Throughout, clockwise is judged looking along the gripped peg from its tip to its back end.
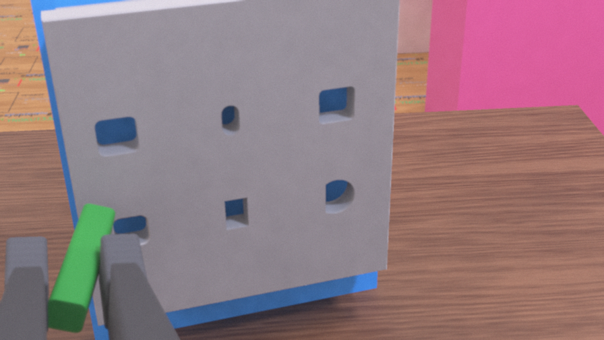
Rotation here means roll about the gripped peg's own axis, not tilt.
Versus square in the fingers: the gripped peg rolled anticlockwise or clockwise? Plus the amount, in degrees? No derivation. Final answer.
7° anticlockwise
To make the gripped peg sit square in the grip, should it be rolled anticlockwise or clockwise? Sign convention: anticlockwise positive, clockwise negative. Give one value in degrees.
-7
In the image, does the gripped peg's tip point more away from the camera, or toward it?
Away
